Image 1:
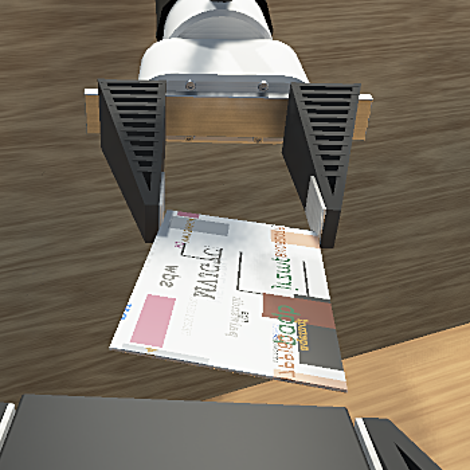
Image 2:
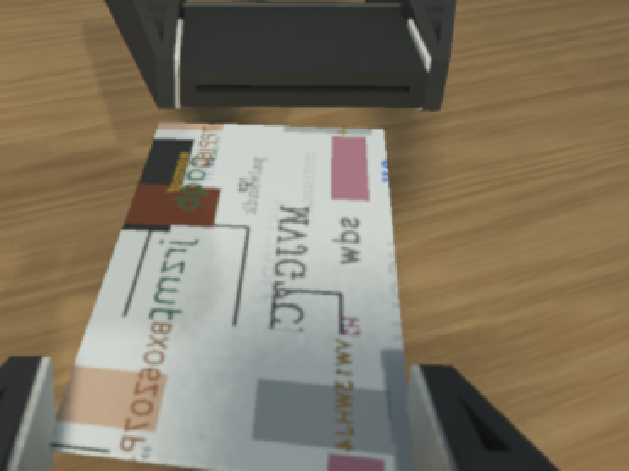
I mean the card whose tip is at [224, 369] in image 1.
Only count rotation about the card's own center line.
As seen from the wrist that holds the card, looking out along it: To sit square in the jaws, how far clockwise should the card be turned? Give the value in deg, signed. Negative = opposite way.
+4

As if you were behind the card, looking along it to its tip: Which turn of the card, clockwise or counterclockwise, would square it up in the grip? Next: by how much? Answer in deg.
Clockwise, 4°

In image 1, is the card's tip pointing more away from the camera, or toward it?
Toward

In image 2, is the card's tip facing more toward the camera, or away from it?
Away
